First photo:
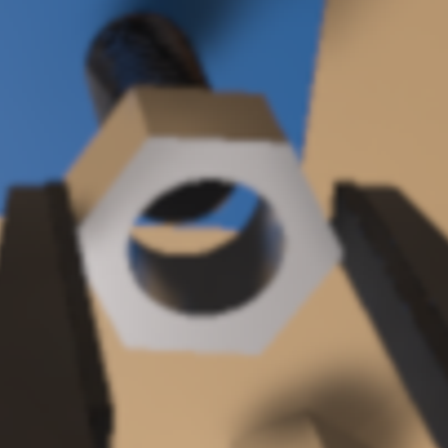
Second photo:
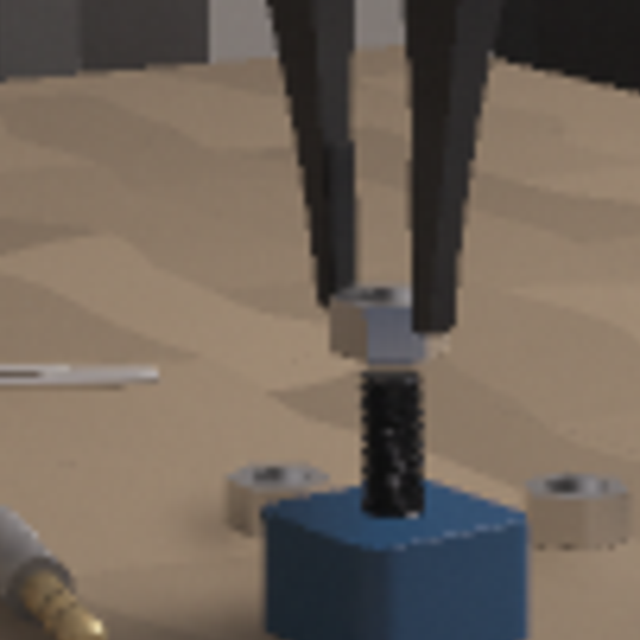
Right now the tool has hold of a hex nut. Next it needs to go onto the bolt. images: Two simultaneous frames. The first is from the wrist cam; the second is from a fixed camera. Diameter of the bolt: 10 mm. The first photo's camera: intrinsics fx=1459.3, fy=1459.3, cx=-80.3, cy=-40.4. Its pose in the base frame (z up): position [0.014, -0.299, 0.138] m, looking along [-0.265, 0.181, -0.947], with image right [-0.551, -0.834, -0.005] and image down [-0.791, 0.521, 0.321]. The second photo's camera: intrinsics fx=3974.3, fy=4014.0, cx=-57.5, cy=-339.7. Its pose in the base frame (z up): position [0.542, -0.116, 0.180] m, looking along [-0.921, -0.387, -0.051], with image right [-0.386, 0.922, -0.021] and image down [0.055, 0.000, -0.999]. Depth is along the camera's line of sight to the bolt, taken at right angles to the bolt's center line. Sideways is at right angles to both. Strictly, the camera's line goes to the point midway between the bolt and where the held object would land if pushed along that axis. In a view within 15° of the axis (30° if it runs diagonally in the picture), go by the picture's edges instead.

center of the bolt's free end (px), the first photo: x=177, y=170
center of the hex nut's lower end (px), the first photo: x=185, y=189
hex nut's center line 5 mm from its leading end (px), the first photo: x=197, y=223
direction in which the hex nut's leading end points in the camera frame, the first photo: [0.01, -0.32, 0.95]
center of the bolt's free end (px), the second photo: x=391, y=373
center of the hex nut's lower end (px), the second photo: x=390, y=351
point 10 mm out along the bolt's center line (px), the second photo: x=390, y=308
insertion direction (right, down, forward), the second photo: [0.02, 1.00, 0.05]
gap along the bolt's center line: 3.3 mm
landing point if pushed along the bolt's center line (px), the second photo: x=390, y=373
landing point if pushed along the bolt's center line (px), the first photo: x=178, y=168
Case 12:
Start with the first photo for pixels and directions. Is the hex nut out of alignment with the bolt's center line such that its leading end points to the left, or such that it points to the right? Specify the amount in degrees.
right, 0.3 deg
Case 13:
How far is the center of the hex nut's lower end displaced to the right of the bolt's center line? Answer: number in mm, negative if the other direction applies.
0.1
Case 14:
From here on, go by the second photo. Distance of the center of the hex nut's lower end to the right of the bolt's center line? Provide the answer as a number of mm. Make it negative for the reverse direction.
-0.2
